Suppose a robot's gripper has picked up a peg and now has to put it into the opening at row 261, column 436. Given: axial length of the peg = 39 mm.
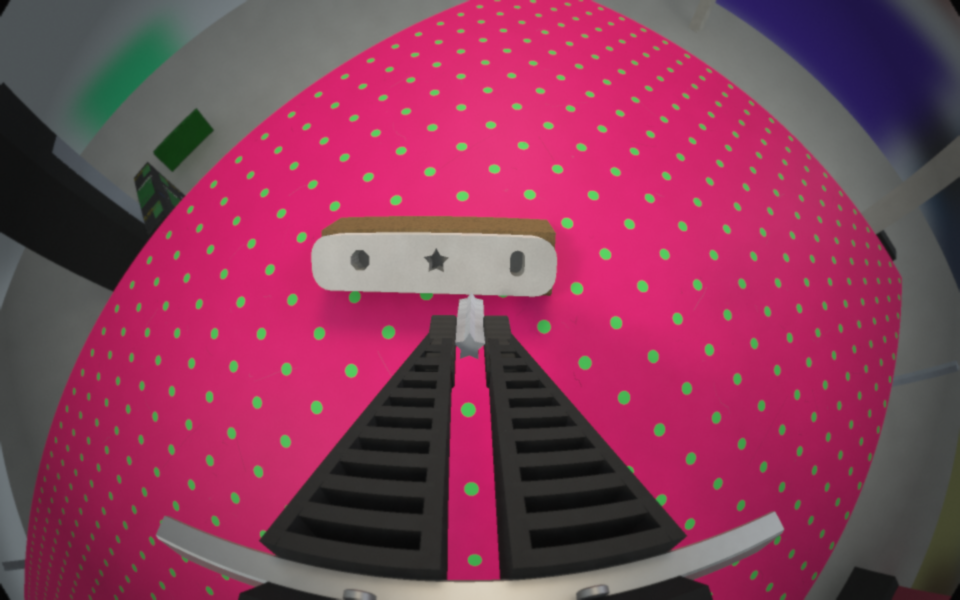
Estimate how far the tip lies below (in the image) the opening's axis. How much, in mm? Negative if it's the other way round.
14
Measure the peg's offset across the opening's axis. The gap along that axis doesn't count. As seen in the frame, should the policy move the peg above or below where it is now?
Above
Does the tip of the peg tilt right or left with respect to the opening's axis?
Left
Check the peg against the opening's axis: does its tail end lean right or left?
Right
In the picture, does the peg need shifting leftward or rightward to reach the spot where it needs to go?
It needs shifting leftward.
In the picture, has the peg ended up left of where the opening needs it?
No
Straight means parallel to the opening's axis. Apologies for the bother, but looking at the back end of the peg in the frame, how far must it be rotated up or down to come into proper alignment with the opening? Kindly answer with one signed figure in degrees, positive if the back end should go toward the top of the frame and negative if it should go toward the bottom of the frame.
+5°
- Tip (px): (471, 303)
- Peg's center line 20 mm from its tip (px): (470, 322)
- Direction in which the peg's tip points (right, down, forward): [-0.01, -0.33, 0.94]
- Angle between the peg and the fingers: 11°
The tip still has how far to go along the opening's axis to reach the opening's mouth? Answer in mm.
Hard to tell from nearly end-on: probably 14 to 31 mm. A look from the side would settle it.
